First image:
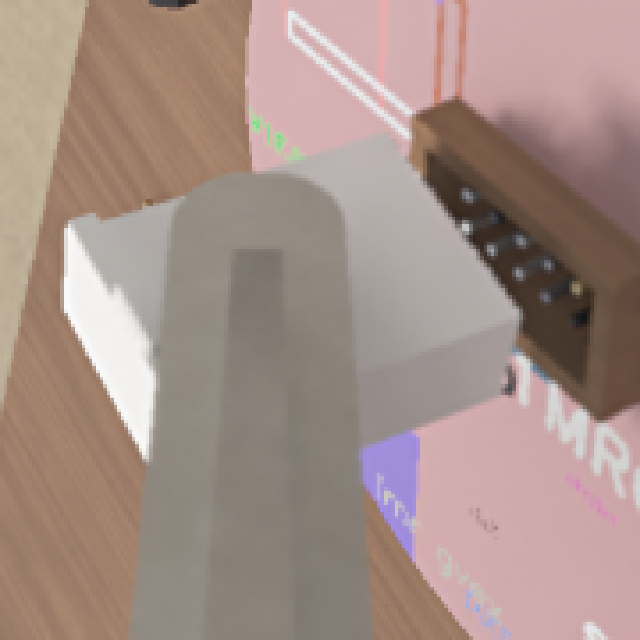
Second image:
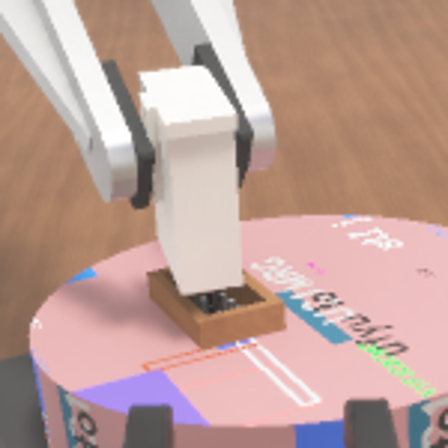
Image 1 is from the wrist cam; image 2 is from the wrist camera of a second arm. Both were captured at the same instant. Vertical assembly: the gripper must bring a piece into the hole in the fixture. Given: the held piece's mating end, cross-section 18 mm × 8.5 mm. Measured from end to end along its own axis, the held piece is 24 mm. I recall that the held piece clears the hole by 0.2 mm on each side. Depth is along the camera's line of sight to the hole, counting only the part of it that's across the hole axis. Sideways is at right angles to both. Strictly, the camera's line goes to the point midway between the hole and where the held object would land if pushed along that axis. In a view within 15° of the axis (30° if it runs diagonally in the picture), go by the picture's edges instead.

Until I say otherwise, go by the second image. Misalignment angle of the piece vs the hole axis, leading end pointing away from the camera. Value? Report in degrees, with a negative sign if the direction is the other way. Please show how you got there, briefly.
If it were straight, the piece would be seen about 69° from end-on
It's seen about 63° from end-on
Its rear end leans 69 - 63 = 6° nearer to the camera, so its leading end points further from the camera
=> +6
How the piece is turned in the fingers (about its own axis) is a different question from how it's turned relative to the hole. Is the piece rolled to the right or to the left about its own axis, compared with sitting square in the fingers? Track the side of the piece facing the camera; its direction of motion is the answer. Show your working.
Across its leading end, its midline runs from (169, 267) to (228, 257)
Square in the fingers, that would run from (170, 269) to (226, 255)
So it's rolled about 10° to the left
=> left
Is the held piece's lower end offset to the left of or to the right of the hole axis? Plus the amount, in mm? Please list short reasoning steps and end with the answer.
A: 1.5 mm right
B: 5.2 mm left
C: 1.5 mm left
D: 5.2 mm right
Leading end at (199, 262), hole at (212, 286)
Gap along the axis ≈ 4.4 mm
Pushed straight in, it lands at (202, 291)
Its miss has a component of 10.8 px to the left
Scale that way ≈ 7.01 px/mm
Offset = 10.8 / 7.01 = 1.5 mm
=> C
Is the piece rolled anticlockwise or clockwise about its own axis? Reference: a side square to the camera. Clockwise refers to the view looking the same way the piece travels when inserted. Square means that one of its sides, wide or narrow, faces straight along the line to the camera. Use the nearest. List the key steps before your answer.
Across its leading end, its midline runs from (169, 267) to (228, 257)
Square to the camera, that would run from (168, 264) to (229, 260)
So it's rolled about 10° anticlockwise
=> anticlockwise
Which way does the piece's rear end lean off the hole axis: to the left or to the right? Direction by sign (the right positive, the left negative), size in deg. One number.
+2
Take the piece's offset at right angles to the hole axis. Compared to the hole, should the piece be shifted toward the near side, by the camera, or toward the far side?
Toward the far side, 1.6 mm.
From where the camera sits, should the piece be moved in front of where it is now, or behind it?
behind
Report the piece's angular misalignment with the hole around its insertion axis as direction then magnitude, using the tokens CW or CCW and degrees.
CW 10
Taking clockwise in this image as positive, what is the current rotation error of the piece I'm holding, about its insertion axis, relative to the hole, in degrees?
+10°
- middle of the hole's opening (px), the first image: (502, 265)
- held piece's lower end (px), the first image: (445, 259)
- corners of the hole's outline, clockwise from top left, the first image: (425, 147), (595, 291), (584, 390), (420, 242)
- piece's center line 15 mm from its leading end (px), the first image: (252, 327)
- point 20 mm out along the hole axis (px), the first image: (266, 378)
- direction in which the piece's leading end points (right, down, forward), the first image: [0.88, -0.24, 0.40]
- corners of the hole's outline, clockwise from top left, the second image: (161, 273), (217, 260), (267, 300), (206, 315)
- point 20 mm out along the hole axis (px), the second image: (198, 148)
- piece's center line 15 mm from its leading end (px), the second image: (191, 161)
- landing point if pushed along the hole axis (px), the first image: (495, 236)
